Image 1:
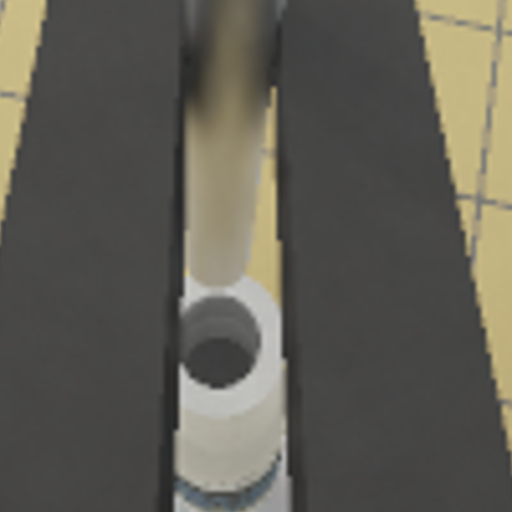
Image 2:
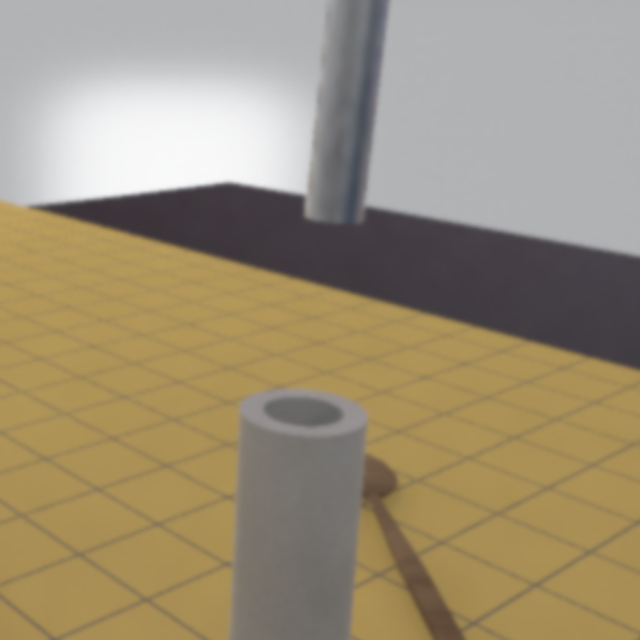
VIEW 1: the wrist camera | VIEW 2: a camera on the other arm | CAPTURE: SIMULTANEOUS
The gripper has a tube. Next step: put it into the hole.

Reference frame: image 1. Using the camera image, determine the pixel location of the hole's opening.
[217, 340]

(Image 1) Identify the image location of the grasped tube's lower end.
[216, 253]

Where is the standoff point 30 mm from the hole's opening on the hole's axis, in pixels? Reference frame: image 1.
[215, 291]

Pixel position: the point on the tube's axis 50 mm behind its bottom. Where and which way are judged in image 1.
[227, 97]

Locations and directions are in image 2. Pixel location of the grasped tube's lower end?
[333, 218]

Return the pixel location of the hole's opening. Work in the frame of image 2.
[303, 411]

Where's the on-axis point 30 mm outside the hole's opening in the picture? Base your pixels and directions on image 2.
[317, 185]

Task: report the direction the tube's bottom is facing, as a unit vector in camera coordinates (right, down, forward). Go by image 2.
[-0.06, 0.97, 0.23]

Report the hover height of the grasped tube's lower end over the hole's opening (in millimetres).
25.2 mm

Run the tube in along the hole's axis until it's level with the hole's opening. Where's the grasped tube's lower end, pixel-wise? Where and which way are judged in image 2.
[321, 401]

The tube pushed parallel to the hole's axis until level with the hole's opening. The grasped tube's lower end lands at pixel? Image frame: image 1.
[218, 297]

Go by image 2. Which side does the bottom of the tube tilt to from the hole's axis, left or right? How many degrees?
Left, 2.7 deg

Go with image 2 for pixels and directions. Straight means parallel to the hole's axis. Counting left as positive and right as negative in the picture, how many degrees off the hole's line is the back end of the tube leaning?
-2.7°

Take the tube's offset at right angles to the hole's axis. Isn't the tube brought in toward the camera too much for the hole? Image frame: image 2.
No

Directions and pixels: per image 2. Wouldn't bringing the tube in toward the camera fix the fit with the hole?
Yes

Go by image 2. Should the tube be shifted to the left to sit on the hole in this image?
Yes

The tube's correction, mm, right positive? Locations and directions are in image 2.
-2.3 mm

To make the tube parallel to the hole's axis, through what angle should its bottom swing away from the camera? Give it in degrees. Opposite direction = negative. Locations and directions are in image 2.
1.8

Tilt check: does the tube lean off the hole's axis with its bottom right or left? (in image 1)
Left
